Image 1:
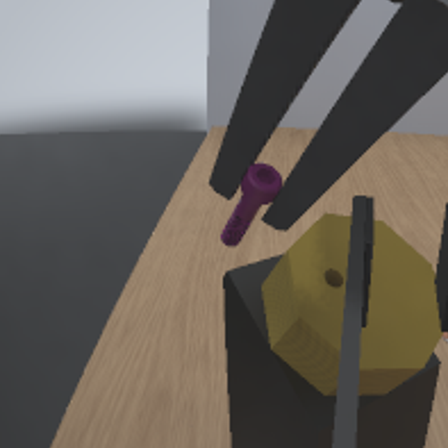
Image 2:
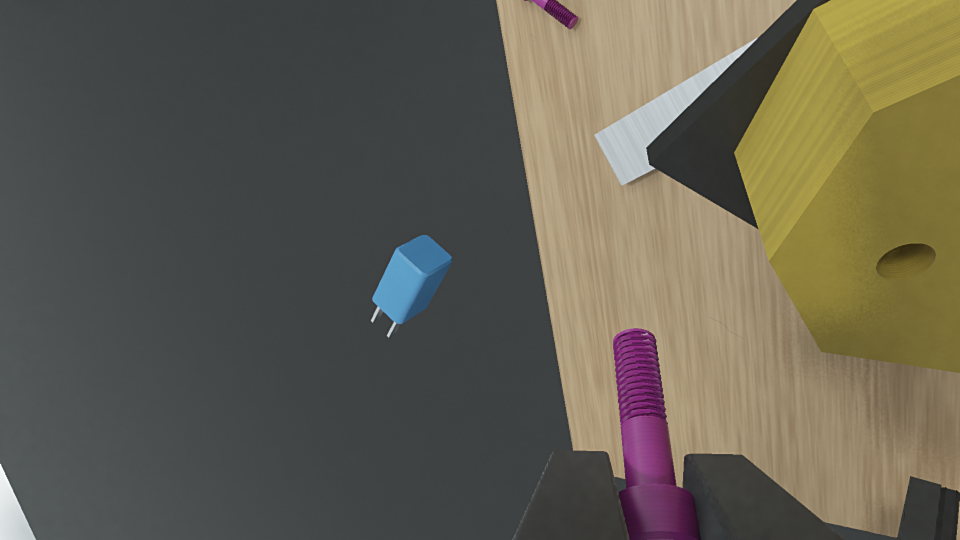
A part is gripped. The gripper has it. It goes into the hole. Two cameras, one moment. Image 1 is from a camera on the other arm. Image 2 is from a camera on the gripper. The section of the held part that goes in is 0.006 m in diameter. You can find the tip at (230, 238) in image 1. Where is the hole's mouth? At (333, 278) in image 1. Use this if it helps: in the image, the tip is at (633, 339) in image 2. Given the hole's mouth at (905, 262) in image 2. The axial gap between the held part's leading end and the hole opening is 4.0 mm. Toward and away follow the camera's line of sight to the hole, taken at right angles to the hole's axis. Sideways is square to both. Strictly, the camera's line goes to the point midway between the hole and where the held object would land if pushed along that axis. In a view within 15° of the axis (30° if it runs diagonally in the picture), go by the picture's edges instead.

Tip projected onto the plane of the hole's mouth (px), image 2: (631, 317)
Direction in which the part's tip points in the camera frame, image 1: [-0.45, 0.50, 0.74]
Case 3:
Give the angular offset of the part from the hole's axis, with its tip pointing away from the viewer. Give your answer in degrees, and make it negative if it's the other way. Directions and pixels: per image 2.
-1
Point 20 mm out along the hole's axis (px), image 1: (365, 242)
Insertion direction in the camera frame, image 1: [-0.46, 0.52, 0.72]
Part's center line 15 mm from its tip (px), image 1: (247, 208)
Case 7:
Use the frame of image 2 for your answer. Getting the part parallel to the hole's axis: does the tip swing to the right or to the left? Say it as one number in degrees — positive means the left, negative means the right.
0
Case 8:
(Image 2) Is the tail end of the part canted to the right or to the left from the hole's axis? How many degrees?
0°
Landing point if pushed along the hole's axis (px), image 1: (225, 246)
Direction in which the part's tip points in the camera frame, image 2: [0.06, -0.75, 0.66]
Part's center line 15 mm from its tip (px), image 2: (645, 438)
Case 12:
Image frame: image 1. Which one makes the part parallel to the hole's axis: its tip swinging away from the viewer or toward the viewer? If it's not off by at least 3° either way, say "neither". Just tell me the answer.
neither
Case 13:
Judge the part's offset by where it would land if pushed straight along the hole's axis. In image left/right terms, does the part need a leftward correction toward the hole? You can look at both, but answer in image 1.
No
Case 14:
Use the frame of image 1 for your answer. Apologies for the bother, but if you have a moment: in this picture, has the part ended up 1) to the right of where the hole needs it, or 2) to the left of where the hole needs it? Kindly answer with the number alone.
2
